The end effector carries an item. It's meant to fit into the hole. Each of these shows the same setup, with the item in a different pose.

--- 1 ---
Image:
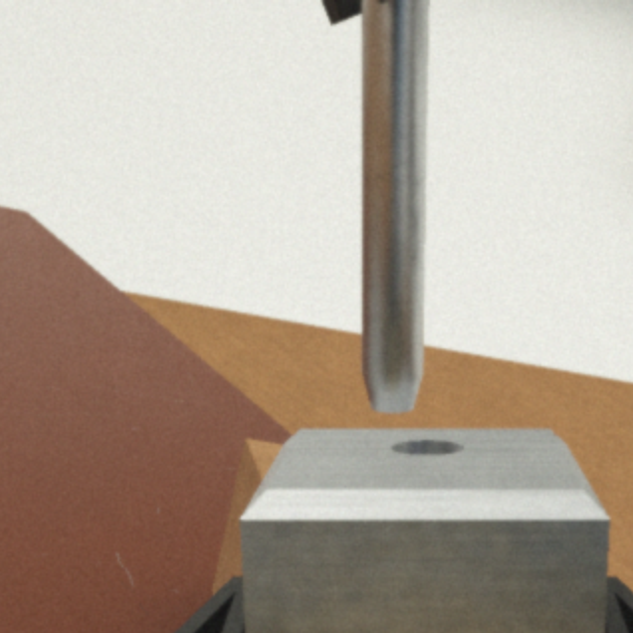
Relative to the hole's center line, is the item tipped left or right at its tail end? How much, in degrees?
Right, 1 degree

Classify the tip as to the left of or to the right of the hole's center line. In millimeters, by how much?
Left, 3 mm

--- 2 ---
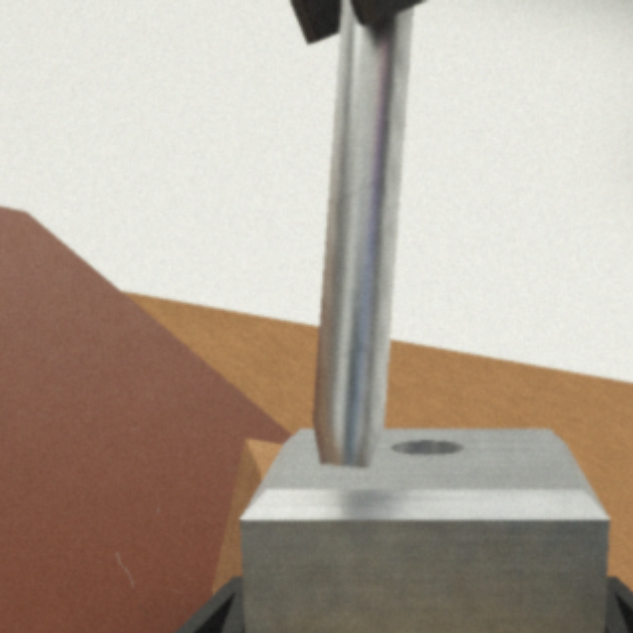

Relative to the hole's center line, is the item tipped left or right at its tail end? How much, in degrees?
Right, 5 degrees

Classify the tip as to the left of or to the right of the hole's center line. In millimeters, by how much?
Left, 7 mm

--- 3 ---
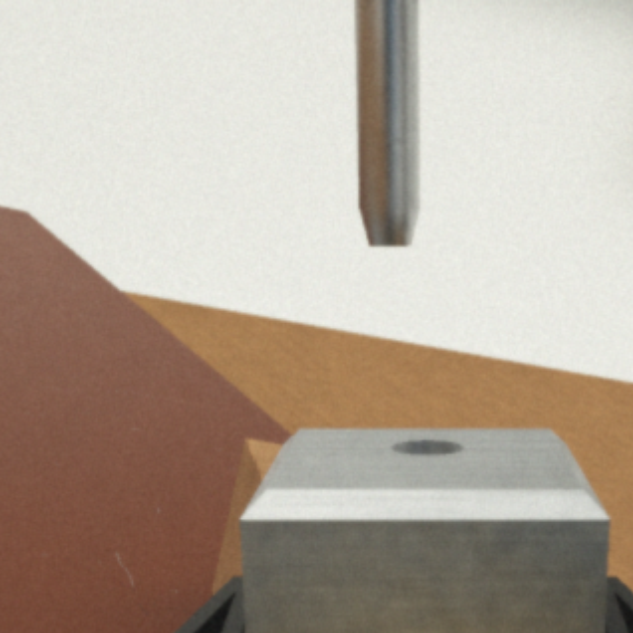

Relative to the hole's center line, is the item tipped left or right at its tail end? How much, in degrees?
0 degrees

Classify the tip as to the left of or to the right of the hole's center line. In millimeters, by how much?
Left, 4 mm

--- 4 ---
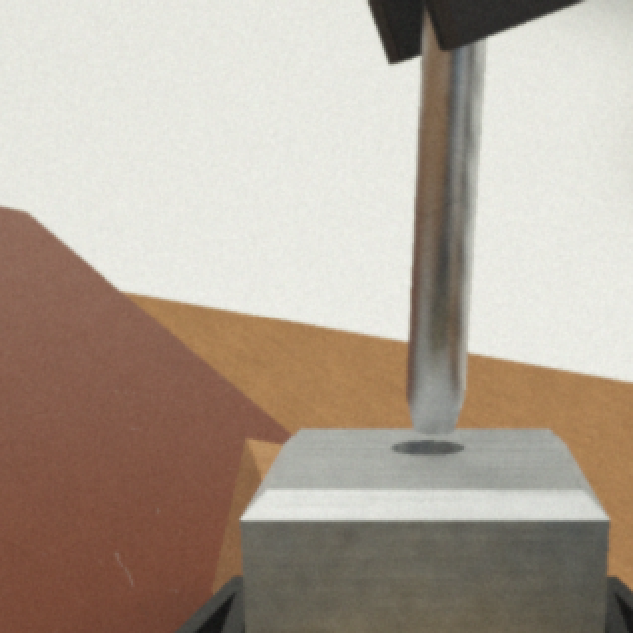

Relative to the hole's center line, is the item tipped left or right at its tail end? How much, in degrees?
Right, 3 degrees

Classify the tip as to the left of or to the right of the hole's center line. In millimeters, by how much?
Right, 1 mm

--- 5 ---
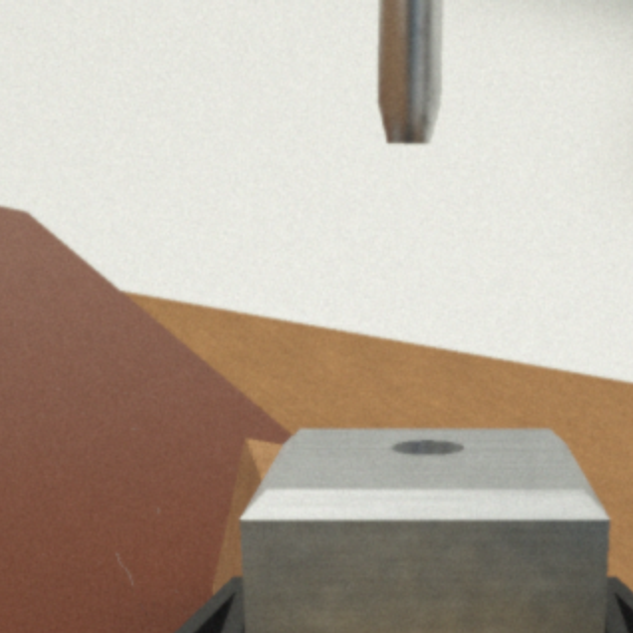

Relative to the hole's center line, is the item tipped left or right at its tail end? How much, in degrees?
Right, 1 degree

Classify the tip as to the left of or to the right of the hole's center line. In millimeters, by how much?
Left, 2 mm

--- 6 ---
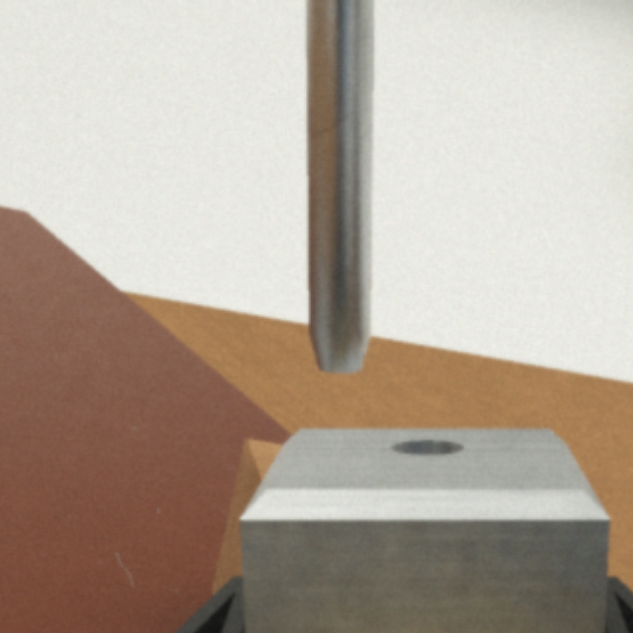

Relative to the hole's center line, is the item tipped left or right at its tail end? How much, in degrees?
Right, 1 degree

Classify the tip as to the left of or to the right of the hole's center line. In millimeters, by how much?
Left, 8 mm

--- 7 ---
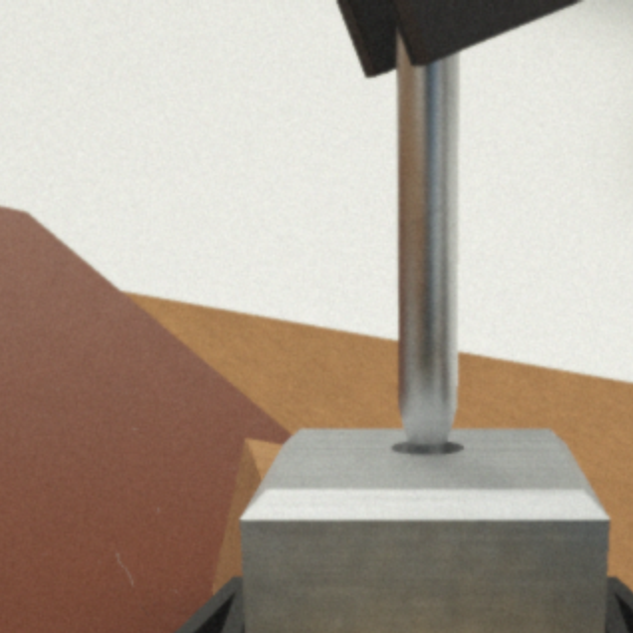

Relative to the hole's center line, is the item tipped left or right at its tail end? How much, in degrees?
0 degrees

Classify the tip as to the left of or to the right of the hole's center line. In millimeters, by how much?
0 mm

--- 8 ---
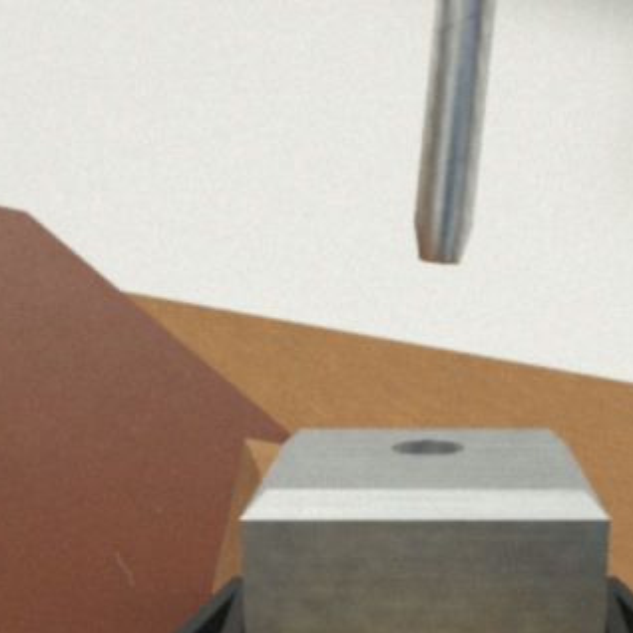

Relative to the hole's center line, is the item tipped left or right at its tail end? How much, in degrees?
Right, 6 degrees

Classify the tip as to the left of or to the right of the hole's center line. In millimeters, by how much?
Right, 1 mm
